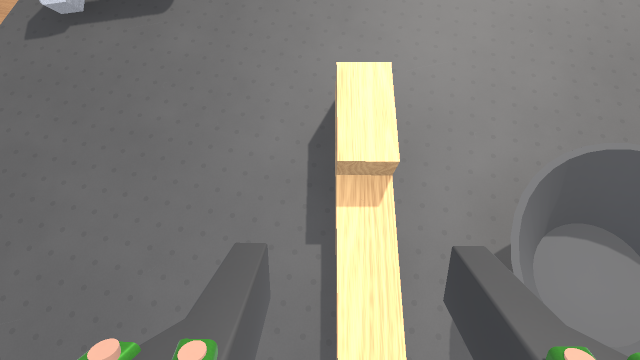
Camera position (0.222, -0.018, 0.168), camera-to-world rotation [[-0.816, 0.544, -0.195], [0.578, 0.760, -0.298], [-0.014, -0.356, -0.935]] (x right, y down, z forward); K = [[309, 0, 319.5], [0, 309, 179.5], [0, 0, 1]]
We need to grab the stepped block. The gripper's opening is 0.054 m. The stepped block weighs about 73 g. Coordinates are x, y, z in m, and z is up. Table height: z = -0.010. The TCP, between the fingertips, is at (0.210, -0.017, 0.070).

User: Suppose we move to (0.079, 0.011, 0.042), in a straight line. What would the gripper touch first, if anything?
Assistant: Nothing

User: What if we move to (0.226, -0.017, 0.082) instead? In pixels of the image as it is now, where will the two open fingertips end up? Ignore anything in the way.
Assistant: (208, 306) and (418, 309)

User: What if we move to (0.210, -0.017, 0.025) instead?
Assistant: (286, 279) and (409, 282)

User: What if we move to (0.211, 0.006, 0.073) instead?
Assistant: (310, 345) and (509, 349)
